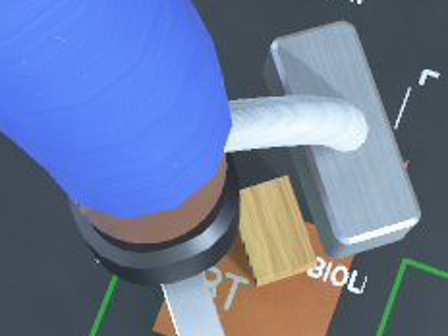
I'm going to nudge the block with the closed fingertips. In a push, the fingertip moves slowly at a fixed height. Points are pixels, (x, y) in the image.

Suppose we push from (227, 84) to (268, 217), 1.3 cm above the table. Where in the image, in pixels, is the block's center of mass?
(272, 231)

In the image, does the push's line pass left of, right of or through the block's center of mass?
Through it

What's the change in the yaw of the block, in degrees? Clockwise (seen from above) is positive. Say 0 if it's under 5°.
0
